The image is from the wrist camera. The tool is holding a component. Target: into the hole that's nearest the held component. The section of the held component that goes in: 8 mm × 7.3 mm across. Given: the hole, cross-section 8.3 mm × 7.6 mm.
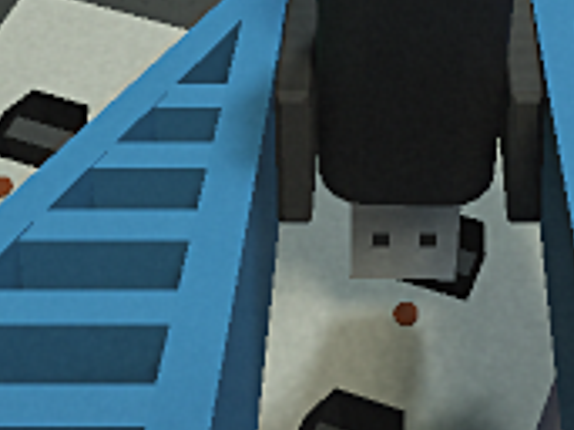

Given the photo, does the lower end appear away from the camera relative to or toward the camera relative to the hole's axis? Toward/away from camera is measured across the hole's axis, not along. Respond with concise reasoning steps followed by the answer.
Lower end at [402, 239], hole at [435, 248]
Gap along the axis ≈ 6.8 mm
Pushed straight in, it lands at [407, 287]
Its miss has a component of 35.7 px toward the camera
Scale that way ≈ 10.6 px/mm
Offset = 35.7 / 10.6 = 3.4 mm
Final answer: Toward
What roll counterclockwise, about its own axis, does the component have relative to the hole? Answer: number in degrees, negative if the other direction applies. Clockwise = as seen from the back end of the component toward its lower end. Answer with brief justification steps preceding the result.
Across its lower end, its midline runs from [351, 238] to [453, 240]
Matched to the hole, that would run from [354, 222] to [450, 256]
So it's rolled about 21° counterclockwise
Final answer: 21
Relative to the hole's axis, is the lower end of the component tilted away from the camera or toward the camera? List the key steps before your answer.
Lower end at [402, 239]
20 mm back along its center line: [409, 83]
If it were straight, that would be at [384, 77]
The difference has a component of 8.2 px toward the camera
At about 11.19 px/mm, that's 8.2 / 11.19 = 0.7 mm
Its back end leans asin(0.7 / 20) = 2° that way, so its lower end points away from the camera
Final answer: Away
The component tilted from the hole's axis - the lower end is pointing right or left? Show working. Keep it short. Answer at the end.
Lower end at [402, 239]
20 mm back along its center line: [409, 83]
If it were straight, that would be at [384, 77]
The difference has a component of 24.6 px right
At about 14.26 px/mm, that's 24.6 / 14.26 = 1.7 mm
Its back end leans asin(1.7 / 20) = 5° that way, so its lower end points left
Final answer: Left
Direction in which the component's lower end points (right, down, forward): [-0.03, 0.71, 0.71]
